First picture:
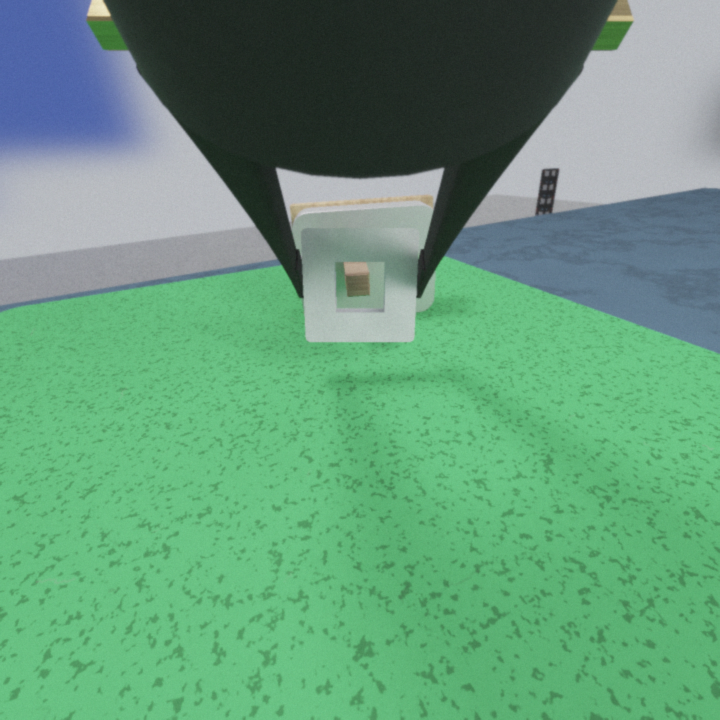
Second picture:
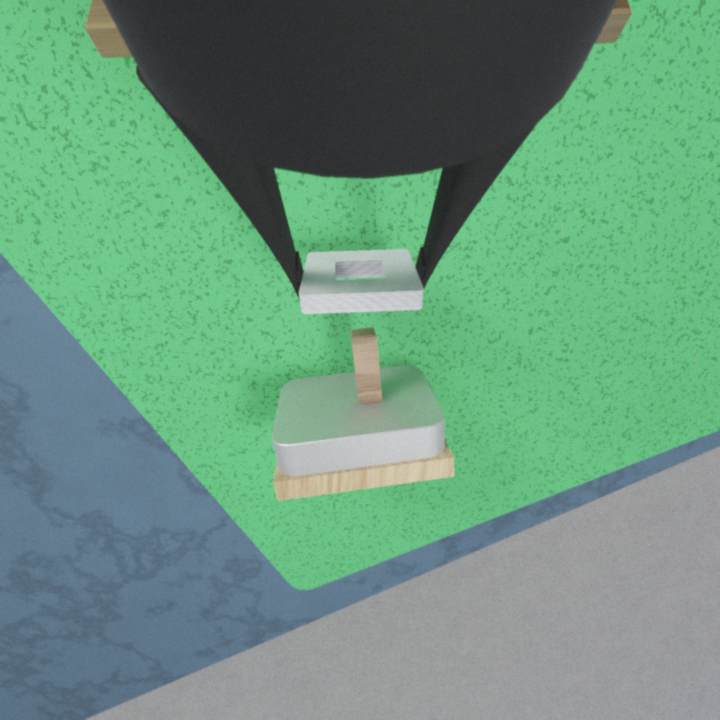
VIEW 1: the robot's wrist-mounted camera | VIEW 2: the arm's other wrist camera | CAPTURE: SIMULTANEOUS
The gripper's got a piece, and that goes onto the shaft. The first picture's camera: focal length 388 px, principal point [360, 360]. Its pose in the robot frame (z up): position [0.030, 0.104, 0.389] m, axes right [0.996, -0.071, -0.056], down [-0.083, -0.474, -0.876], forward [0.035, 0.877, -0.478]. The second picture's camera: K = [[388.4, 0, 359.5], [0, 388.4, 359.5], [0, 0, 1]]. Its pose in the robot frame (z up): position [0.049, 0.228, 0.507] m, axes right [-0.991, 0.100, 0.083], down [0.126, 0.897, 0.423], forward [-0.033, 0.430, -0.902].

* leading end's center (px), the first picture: [359, 285]
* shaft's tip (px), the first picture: [358, 285]
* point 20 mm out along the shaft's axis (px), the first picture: [361, 298]
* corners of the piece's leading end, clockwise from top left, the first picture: [303, 227], [416, 227], [411, 337], [308, 337]
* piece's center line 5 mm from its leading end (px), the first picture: [359, 286]
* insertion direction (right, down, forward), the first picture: [-0.07, -0.47, 0.88]
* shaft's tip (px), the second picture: [362, 331]
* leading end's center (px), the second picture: [360, 286]
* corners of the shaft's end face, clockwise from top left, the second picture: [351, 329], [372, 326], [374, 334], [352, 337]
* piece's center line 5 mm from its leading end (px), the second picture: [359, 276]
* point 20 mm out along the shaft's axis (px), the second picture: [358, 292]
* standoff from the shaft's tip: 24.9 mm
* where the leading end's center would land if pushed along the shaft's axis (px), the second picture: [365, 337]
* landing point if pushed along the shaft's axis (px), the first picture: [356, 270]

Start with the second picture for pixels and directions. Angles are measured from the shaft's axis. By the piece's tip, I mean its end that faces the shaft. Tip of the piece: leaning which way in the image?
Left

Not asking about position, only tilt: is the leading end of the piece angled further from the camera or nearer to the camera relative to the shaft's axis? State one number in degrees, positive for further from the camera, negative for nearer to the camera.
+9

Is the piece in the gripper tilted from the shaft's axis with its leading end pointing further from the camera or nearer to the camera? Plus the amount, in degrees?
further, 9°

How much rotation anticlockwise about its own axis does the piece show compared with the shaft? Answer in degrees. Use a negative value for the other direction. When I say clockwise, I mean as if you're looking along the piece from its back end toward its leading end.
-4

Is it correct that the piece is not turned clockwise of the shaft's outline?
No

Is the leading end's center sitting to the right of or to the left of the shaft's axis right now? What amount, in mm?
right, 0.8 mm

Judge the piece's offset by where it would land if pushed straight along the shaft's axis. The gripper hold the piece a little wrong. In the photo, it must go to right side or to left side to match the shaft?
Left side

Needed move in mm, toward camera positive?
-8.1 mm

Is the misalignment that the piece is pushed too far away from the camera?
No
